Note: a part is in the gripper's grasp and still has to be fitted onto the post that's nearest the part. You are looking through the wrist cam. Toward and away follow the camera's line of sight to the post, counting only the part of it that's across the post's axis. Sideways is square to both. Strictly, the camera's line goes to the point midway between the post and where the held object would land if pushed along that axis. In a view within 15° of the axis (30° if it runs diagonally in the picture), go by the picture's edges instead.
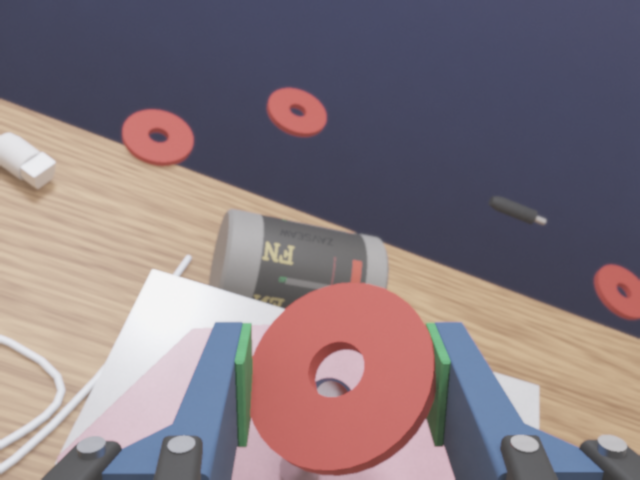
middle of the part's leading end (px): (342, 376)
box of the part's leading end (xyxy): [255, 292, 438, 476]
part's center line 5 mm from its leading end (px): (335, 368)
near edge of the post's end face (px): (325, 411)
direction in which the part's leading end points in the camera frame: [0.36, 0.55, 0.75]
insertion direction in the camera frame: [-0.18, 0.60, 0.78]
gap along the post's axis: 12.5 mm
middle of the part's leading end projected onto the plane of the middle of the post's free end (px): (332, 397)

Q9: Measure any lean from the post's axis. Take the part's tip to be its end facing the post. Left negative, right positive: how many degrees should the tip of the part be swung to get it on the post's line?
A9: -28°

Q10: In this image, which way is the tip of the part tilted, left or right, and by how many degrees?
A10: Right, 28 degrees

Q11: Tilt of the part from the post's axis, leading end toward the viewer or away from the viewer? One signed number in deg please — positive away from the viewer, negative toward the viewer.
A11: 16

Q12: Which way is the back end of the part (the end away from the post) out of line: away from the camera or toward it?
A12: Toward it

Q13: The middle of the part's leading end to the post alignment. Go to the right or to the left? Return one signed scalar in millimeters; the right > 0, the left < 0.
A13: 0.0
